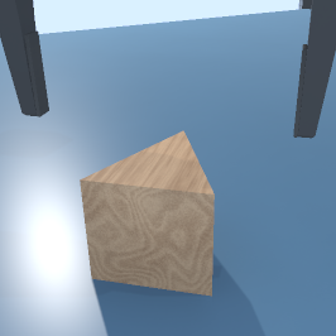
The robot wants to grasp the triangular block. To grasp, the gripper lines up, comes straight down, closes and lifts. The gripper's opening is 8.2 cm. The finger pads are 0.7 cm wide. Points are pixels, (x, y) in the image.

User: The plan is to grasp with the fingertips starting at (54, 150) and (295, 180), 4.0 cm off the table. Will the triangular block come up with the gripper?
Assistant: No
